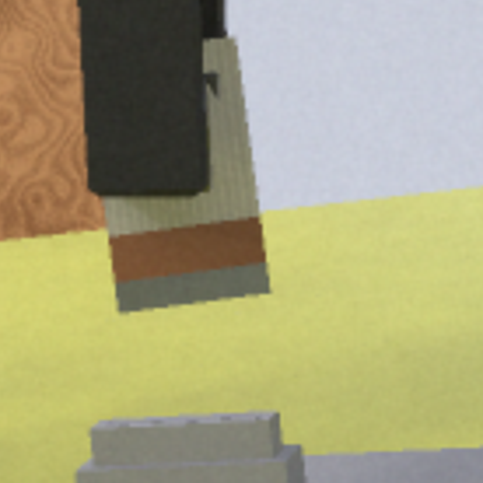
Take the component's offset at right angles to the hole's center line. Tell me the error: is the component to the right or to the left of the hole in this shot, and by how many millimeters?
To the right, 3.2 millimeters
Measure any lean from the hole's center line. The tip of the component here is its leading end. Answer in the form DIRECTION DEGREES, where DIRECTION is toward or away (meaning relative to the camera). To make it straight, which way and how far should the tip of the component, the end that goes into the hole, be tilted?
away 7
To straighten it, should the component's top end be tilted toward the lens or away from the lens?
Toward the lens, 7 degrees.
